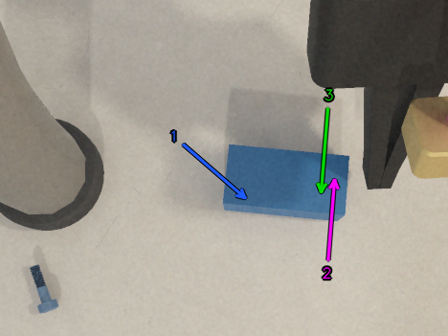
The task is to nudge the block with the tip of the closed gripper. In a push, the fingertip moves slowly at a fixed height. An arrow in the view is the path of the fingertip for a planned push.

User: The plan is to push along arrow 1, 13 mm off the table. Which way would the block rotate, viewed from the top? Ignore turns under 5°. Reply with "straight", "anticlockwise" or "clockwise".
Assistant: anticlockwise
